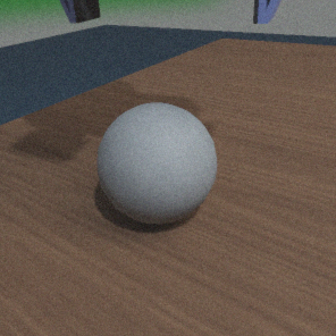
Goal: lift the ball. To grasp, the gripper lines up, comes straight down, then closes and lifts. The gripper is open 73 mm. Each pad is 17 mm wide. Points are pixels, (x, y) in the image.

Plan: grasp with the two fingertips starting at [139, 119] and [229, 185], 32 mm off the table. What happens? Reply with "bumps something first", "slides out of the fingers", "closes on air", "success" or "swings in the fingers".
success
